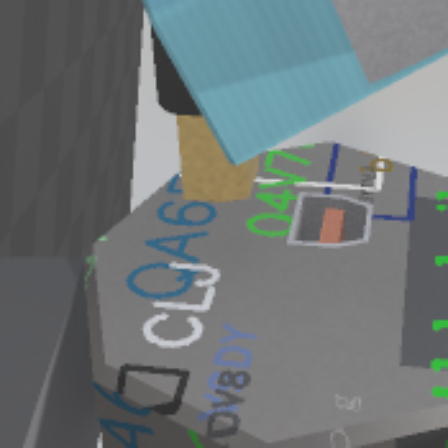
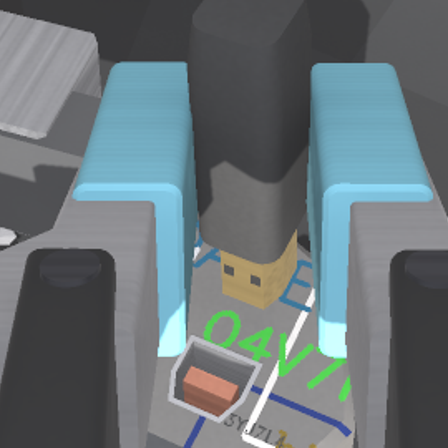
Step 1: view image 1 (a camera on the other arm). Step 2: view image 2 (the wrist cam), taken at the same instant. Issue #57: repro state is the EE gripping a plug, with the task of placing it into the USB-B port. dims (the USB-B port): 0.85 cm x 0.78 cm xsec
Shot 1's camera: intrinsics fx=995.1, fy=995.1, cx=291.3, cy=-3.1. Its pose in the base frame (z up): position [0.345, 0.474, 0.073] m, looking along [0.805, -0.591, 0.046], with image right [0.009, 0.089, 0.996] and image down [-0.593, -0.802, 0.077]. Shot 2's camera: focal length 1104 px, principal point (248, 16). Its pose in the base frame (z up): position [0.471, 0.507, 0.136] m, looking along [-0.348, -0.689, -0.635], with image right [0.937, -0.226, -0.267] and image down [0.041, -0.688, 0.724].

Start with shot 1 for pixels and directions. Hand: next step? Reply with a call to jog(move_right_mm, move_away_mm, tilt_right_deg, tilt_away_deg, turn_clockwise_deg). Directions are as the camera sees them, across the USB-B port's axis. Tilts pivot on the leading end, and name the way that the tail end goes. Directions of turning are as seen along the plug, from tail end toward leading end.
jog(12.4, -2.5, 0, 1, -1)
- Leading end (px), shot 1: (223, 182)
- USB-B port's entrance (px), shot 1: (331, 220)
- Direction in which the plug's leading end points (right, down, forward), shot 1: [0.02, 0.90, 0.43]
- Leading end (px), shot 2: (255, 280)
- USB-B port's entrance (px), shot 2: (210, 379)
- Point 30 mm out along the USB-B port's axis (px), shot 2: (203, 227)
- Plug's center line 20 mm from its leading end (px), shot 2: (253, 176)
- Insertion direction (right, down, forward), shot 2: [0.00, 0.74, 0.67]
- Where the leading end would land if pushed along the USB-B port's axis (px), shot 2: (255, 298)
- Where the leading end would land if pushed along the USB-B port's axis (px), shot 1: (225, 210)
